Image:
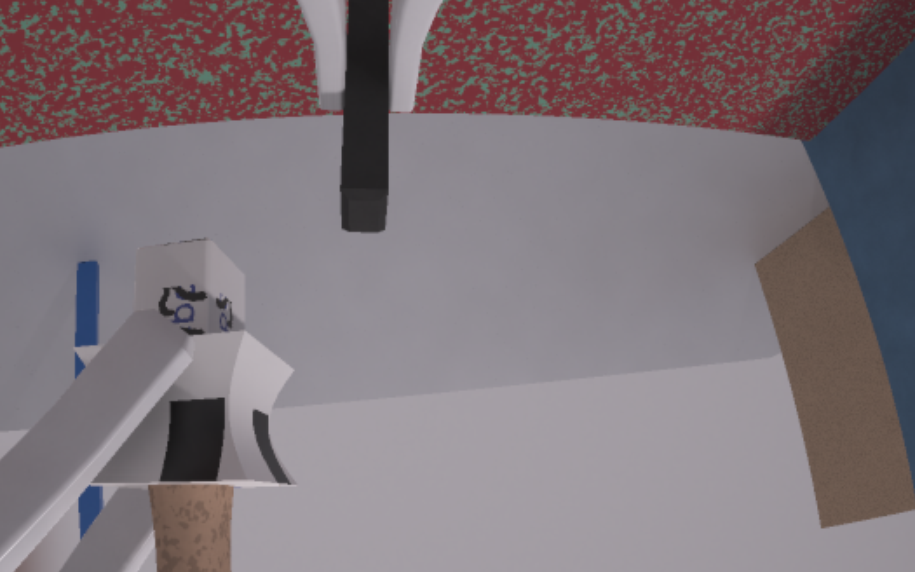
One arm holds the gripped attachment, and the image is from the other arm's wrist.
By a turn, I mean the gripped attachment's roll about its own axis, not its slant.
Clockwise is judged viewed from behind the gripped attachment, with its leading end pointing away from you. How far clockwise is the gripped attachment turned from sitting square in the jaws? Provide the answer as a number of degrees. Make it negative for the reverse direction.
-5
